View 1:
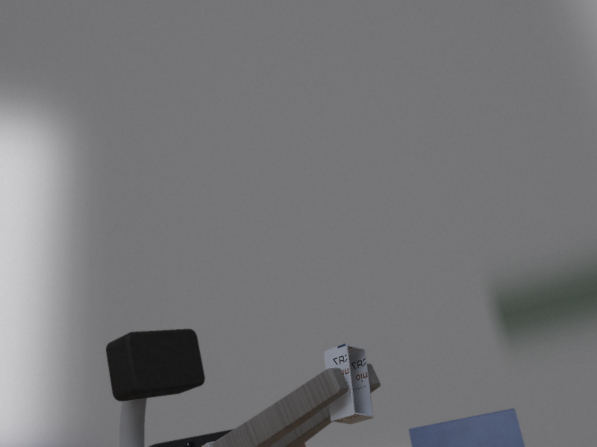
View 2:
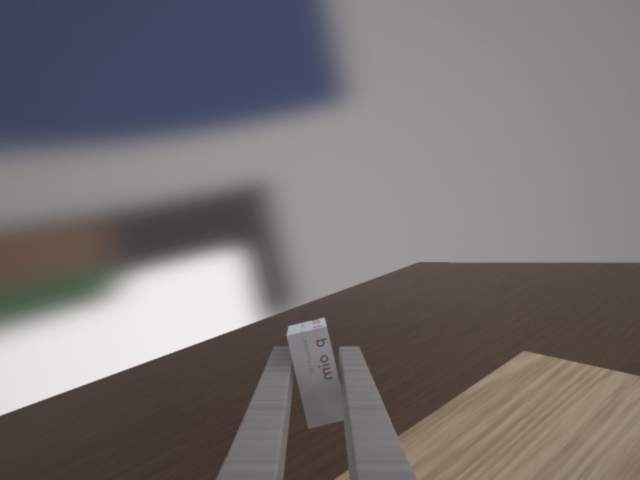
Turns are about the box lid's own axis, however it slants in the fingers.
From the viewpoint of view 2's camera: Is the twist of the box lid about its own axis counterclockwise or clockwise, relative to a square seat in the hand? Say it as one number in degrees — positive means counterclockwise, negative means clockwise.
13

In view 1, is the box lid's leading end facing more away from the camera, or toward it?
toward

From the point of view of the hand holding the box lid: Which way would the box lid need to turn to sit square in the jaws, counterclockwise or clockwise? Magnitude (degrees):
clockwise, 13 degrees

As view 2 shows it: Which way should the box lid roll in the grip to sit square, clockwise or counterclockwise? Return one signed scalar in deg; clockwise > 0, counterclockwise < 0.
13
